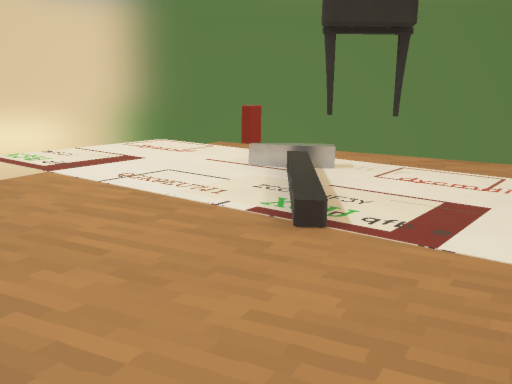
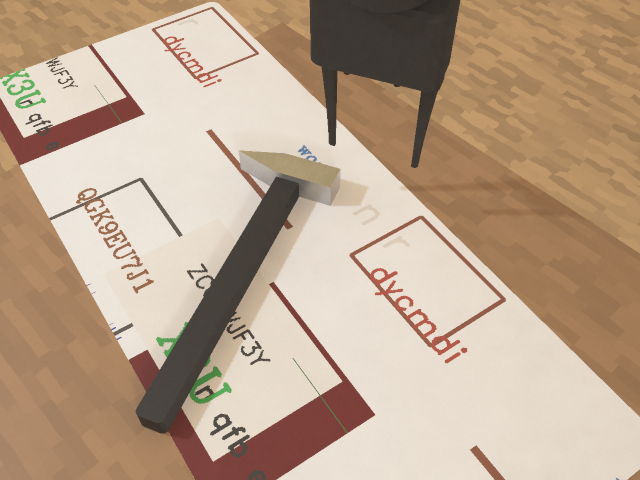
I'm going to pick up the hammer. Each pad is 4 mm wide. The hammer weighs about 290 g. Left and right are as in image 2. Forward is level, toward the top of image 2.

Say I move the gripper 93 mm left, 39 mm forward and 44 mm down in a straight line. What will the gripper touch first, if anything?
The hammer
